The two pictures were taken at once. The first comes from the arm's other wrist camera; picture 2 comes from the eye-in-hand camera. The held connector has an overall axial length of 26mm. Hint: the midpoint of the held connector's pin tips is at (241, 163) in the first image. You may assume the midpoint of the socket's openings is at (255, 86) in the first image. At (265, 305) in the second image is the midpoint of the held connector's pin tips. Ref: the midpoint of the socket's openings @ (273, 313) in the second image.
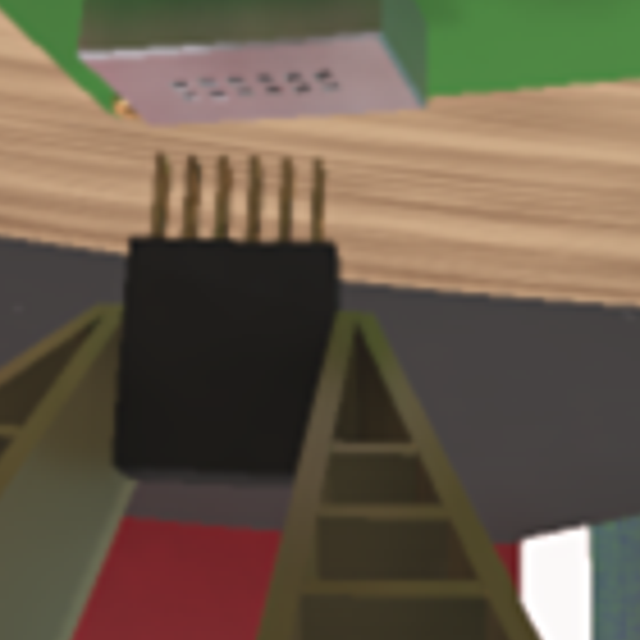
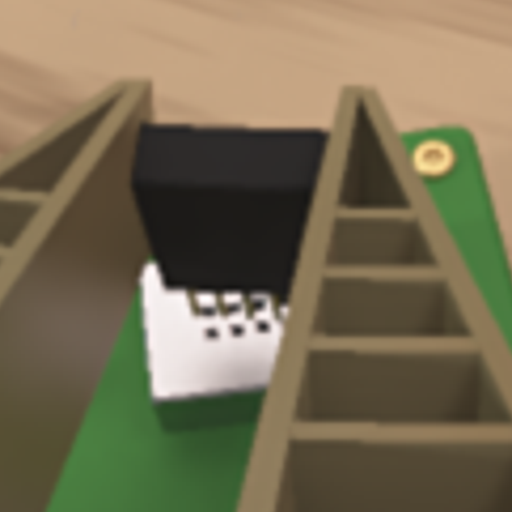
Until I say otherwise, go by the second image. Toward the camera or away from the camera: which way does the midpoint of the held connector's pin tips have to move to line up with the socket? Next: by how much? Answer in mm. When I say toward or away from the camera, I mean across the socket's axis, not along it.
away, 3.3 mm

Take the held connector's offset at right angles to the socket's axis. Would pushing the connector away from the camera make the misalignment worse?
No

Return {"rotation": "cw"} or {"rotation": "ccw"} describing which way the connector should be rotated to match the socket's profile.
{"rotation": "ccw"}
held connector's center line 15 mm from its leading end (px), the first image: (231, 342)
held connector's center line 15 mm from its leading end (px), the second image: (248, 225)
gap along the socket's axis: 8.2 mm
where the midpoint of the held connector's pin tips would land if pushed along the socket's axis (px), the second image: (274, 342)
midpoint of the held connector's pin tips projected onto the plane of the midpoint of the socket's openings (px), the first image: (247, 70)

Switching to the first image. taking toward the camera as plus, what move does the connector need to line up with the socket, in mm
-3.2 mm

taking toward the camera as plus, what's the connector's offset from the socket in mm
+3.2 mm
